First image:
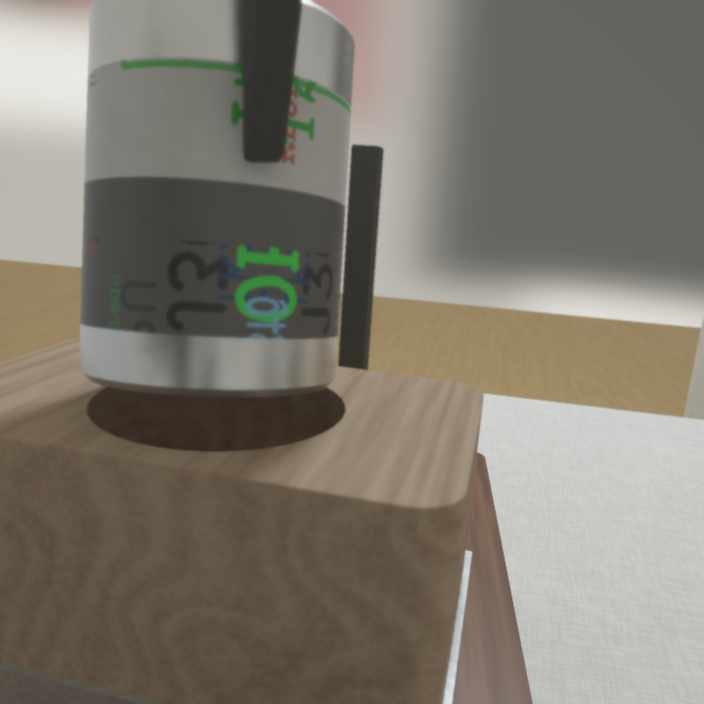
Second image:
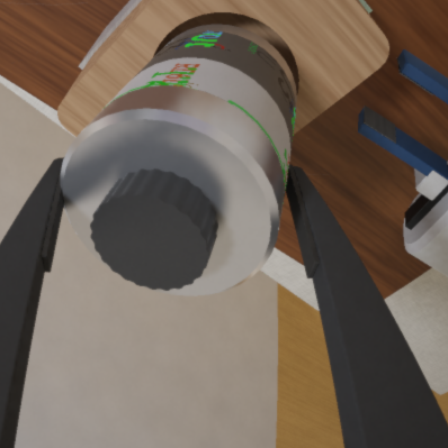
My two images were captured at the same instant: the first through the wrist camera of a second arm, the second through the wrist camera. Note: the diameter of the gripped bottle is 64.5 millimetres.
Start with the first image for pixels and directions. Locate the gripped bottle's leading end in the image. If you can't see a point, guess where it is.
[211, 378]
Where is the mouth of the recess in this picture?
[220, 401]
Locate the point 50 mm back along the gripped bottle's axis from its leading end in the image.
[220, 184]
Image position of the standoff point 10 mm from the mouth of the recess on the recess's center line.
[221, 365]
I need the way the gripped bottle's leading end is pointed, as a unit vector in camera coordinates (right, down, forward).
[-0.06, 0.99, 0.08]
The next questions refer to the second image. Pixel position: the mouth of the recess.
[223, 83]
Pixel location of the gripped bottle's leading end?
[222, 95]
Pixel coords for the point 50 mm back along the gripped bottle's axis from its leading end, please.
[194, 152]
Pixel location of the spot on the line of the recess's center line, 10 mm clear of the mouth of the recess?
[223, 94]
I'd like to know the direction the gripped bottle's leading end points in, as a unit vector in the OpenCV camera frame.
[0.32, -0.50, 0.80]
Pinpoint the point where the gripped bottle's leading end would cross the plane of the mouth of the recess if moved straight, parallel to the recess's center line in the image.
[222, 88]
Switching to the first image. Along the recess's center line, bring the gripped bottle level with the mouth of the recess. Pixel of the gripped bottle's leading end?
[211, 402]
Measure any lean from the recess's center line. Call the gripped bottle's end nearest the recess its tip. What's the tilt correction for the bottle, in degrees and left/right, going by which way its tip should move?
2° right
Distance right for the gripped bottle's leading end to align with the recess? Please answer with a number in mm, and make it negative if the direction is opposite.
2.5
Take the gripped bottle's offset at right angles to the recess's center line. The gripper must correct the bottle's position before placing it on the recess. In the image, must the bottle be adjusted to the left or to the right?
To the right
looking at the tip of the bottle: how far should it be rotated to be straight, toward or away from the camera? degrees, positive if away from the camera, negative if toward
+10°
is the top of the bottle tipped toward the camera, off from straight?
no
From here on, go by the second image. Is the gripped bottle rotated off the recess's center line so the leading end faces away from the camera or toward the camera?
away
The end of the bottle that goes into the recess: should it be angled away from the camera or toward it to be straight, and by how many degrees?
Toward the camera, 4°
